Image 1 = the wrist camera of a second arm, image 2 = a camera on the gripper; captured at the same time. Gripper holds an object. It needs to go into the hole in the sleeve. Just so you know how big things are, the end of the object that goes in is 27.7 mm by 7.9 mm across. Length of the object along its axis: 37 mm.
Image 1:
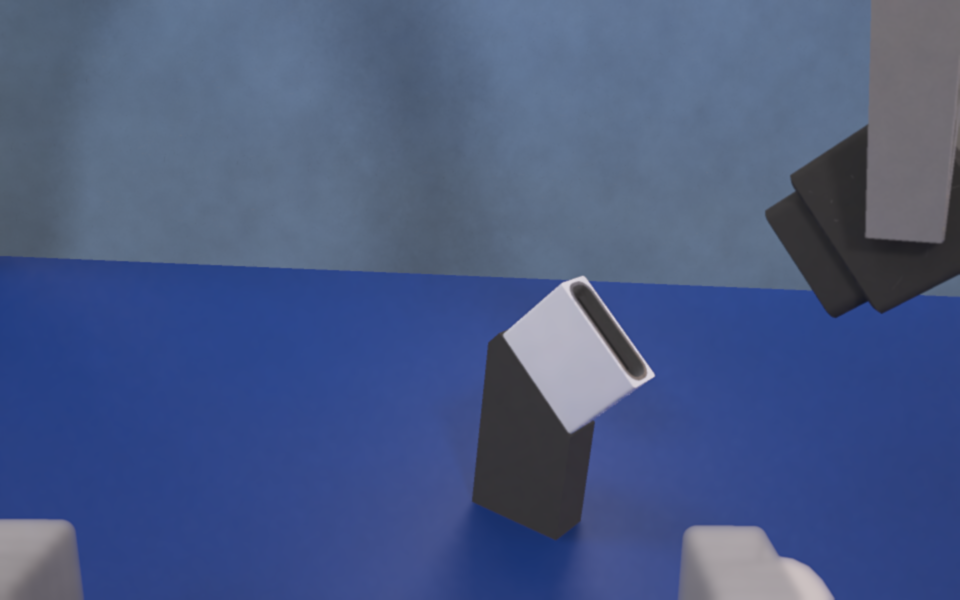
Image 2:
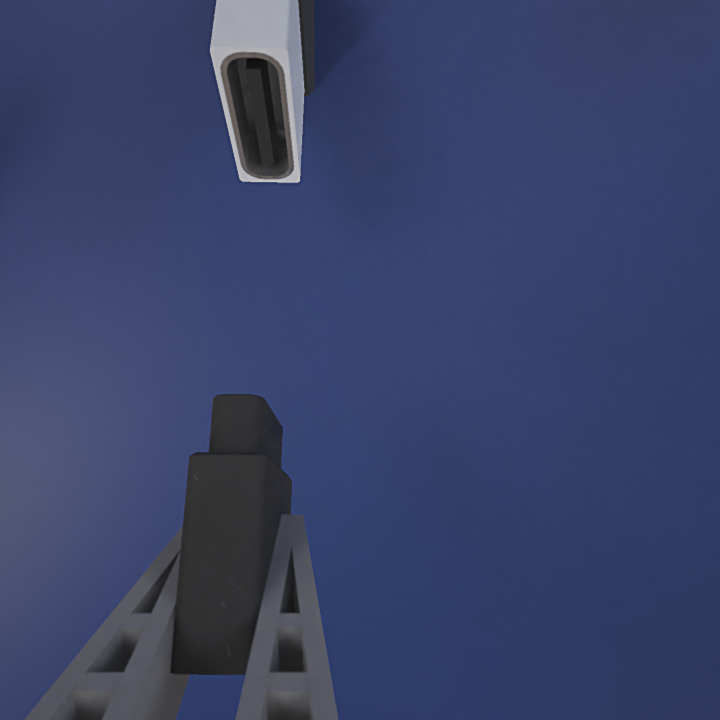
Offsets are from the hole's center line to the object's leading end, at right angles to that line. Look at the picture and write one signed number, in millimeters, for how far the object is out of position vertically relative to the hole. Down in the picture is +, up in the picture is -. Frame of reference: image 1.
+14.5 mm

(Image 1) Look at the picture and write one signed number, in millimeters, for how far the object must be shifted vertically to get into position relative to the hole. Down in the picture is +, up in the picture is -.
-14.5 mm

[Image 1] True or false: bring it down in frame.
False

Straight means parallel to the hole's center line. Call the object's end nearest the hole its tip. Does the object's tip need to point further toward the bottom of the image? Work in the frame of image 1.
Yes

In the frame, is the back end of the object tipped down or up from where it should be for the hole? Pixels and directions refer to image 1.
down

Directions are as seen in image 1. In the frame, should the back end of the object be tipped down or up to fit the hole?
up

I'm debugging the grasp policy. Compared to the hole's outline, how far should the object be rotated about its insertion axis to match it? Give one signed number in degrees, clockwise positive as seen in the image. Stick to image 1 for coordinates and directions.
1.6°
